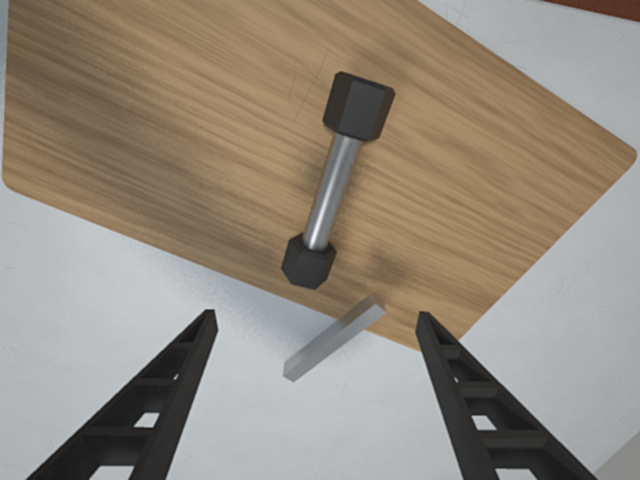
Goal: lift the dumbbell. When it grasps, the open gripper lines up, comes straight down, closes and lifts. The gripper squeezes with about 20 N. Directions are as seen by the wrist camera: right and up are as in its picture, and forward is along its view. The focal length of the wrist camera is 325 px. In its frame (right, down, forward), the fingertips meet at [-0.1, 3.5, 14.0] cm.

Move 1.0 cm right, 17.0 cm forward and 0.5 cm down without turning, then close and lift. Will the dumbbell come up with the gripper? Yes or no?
No

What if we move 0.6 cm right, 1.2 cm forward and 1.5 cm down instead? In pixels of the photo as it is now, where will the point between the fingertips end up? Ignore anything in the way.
[330, 347]

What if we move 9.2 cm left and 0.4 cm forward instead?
[108, 318]

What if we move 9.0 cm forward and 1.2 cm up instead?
[318, 272]

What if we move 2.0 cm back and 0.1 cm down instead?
[316, 336]
